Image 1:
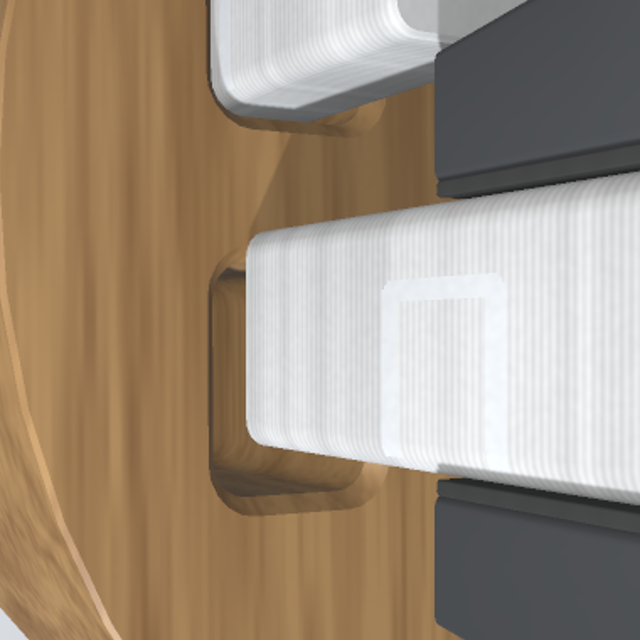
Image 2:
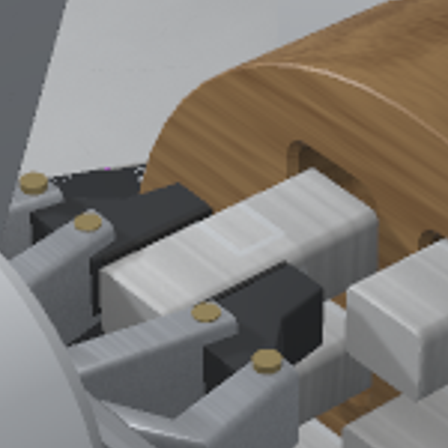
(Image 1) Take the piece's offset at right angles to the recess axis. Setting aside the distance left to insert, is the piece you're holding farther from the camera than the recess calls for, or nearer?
Farther

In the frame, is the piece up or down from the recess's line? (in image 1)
It's up from the line in the frame.
